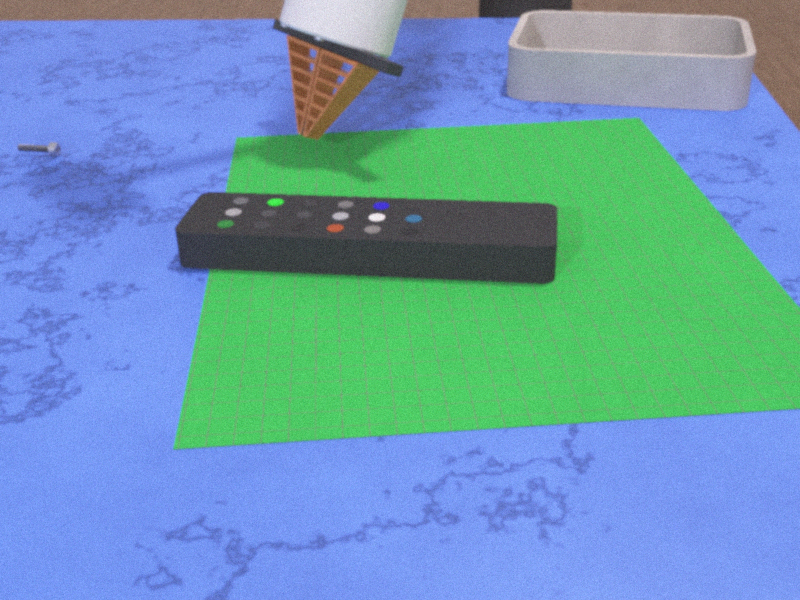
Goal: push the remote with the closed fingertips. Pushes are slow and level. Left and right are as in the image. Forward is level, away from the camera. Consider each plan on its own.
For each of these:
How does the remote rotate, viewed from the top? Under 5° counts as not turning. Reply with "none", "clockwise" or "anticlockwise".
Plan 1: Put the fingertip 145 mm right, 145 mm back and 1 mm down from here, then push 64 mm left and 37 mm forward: anticlockwise
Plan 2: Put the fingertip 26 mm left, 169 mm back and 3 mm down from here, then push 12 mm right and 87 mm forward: clockwise
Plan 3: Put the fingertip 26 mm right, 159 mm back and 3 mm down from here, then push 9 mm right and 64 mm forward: clockwise
